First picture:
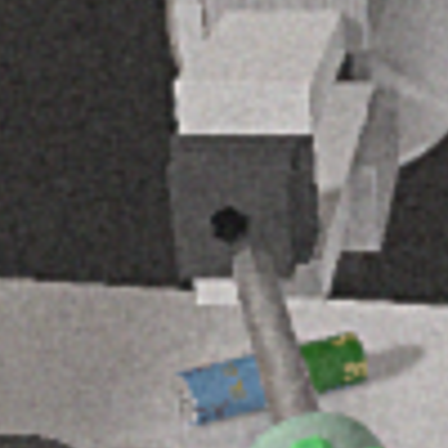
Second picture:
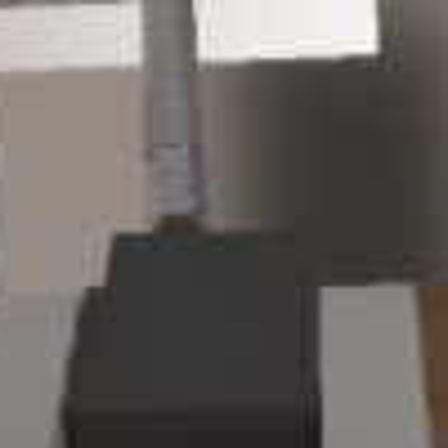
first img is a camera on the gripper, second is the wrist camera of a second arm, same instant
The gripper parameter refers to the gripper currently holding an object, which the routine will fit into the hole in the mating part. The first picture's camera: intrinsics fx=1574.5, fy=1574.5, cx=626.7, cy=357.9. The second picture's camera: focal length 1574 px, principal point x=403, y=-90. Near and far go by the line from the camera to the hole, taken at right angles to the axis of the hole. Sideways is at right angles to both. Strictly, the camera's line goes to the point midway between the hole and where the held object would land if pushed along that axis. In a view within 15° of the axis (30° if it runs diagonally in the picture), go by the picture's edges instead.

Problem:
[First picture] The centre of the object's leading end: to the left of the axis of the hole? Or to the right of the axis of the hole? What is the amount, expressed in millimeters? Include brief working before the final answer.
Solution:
Leading end at x=250, y=263, hole at x=230, y=225
Gap along the axis ≈ 7.1 mm
Pushed straight in, it lands at x=257, y=247
Its miss has a component of 33.0 px to the right
Scale that way ≈ 6.14 px/mm
Offset = 33.0 / 6.14 = 5.4 mm
=> 5.4 mm right

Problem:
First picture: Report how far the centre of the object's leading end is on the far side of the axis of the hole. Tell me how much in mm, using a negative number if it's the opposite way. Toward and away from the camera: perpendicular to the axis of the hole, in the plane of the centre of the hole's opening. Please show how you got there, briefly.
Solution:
The first picture: leading end at x=250, y=263, hole at x=230, y=225
The second picture: leading end at x=177, y=232, hole at x=211, y=303
Let g be the gap along the axis, d the offset away from the first picture's camera, and s the offset to the right in the first picture
s ≈ 5.4 mm
In the first picture it looks 4.3 mm out along the axis: 0.4 g + 0.92 d - 0.02 s = 4.3
In the second picture it looks 7.4 mm out along the axis: 0.64 g - 0.4 d + 0.66 s = 7.4
Solving: g = 7.1 mm, d = 1.7 mm
=> 1.7
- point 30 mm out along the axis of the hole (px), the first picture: x=197, y=297
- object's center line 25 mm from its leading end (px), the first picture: x=272, y=337
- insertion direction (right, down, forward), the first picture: [-0.06, -0.43, 0.90]
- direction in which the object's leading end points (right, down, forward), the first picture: [-0.33, -0.49, 0.81]
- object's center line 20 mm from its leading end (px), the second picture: x=172, y=97
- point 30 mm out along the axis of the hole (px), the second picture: x=223, y=145
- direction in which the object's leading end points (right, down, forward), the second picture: [0.14, 0.66, -0.74]
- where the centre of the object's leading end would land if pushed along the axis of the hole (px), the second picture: x=173, y=273
